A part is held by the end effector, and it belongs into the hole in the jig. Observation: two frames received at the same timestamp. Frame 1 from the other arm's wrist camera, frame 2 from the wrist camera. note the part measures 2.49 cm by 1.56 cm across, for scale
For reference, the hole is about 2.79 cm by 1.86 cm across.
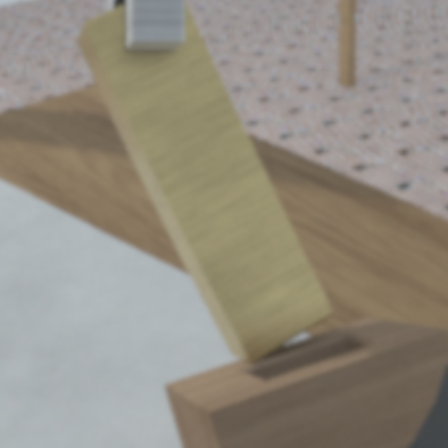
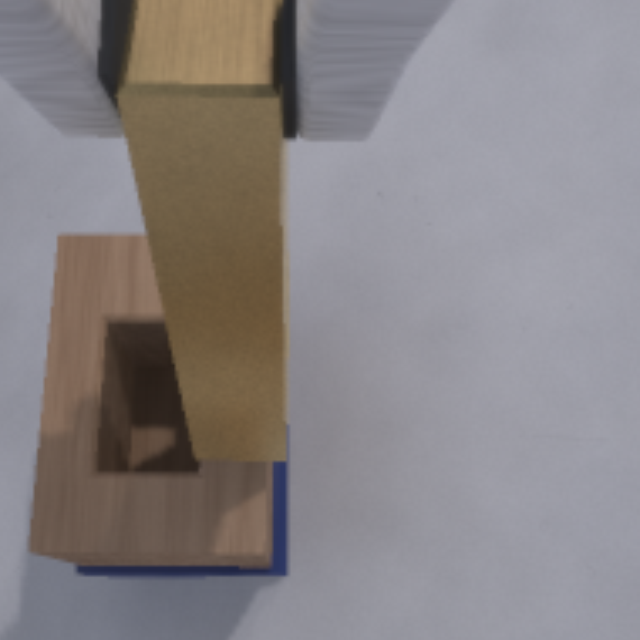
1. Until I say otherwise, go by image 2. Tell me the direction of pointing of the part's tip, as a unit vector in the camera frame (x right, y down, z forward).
[0.01, 0.57, 0.82]
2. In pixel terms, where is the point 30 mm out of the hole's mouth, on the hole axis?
(123, 351)
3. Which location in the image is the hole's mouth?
(150, 393)
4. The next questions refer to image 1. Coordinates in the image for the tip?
(283, 336)
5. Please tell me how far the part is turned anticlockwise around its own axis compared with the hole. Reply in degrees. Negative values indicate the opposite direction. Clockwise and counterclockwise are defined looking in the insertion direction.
-1
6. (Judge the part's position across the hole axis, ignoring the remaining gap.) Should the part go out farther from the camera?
No
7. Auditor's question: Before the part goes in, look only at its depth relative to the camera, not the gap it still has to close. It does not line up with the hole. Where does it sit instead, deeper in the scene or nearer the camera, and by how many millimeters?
Deeper in the scene, 16.6 mm
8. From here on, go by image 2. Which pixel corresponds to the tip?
(244, 396)
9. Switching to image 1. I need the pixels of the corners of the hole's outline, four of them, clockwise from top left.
(242, 369), (343, 335), (376, 342), (268, 378)
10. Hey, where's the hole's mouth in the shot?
(308, 355)
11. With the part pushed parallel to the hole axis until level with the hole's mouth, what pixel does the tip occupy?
(286, 347)
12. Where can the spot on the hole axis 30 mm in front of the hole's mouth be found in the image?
(278, 232)
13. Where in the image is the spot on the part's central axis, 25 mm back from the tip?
(239, 250)
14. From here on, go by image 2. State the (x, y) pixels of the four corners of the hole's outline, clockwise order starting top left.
(105, 320), (204, 320), (198, 472), (94, 471)
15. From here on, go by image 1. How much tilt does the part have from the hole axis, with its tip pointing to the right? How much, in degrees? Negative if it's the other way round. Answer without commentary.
13
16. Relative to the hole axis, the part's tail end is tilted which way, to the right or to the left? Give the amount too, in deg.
13 deg left
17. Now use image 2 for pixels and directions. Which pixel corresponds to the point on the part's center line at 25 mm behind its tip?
(237, 326)
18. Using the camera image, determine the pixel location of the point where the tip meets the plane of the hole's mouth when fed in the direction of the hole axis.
(245, 399)
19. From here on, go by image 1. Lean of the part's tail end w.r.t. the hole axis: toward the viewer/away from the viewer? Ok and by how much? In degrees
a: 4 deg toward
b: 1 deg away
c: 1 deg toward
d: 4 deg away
a
